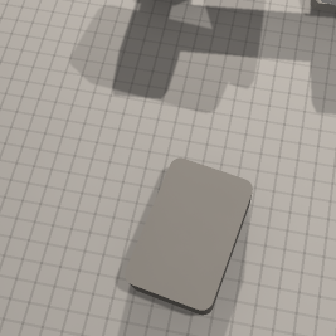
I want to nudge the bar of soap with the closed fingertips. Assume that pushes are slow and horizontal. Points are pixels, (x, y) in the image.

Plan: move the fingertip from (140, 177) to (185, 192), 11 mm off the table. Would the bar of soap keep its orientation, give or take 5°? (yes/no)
no
